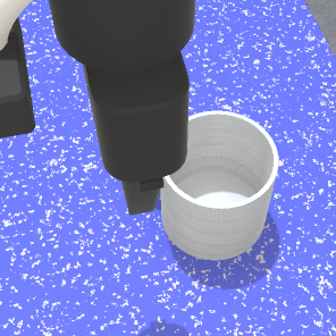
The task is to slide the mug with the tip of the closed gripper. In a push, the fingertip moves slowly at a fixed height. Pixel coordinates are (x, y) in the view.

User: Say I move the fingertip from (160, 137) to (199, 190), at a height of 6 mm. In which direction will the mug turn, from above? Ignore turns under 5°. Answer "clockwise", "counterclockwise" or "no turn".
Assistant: no turn
